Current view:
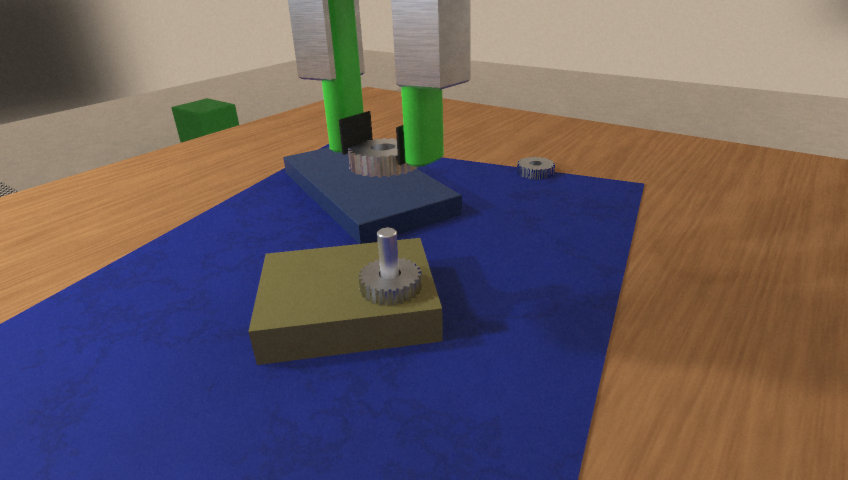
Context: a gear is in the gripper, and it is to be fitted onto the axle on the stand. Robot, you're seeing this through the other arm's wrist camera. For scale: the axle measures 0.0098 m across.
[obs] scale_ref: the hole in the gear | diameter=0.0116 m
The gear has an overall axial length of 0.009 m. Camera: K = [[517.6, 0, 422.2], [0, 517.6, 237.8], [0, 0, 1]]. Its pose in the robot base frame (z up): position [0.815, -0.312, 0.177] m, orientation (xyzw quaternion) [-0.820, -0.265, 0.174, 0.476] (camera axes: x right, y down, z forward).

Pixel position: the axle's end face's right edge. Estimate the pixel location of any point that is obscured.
(395, 231)

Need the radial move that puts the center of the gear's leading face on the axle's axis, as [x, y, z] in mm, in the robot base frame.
[0.0, -2.1, 0.0]

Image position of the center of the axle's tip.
(386, 231)

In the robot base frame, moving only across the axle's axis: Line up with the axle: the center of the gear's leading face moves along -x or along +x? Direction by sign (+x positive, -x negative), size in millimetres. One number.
0.0

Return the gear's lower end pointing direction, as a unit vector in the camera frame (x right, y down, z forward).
[0.04, 0.90, 0.43]

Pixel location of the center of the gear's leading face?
(384, 166)

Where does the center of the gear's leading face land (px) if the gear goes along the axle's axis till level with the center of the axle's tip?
(389, 230)

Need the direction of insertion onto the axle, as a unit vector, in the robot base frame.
[0.00, 0.00, -1.00]

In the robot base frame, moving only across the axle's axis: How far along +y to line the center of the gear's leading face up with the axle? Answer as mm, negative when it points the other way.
-2.1

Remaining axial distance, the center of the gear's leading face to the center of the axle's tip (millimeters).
34.1 mm

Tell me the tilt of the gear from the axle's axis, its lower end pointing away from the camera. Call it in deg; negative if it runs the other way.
-4

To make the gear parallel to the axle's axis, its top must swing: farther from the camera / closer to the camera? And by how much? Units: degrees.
4° closer

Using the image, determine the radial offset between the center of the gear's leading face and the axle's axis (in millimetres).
2.1
